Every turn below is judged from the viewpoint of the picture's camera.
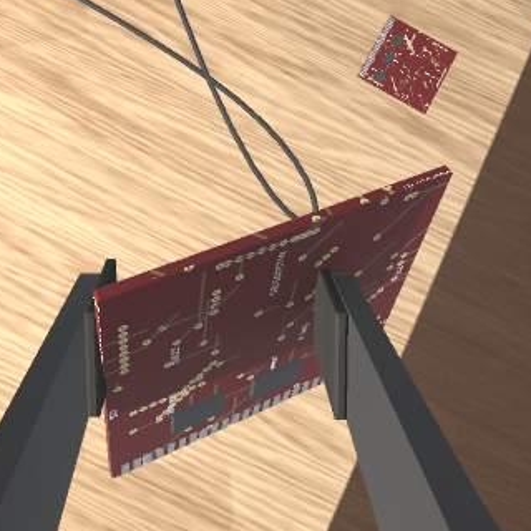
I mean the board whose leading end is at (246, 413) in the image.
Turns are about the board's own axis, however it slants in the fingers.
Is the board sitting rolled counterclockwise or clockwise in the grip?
Counterclockwise
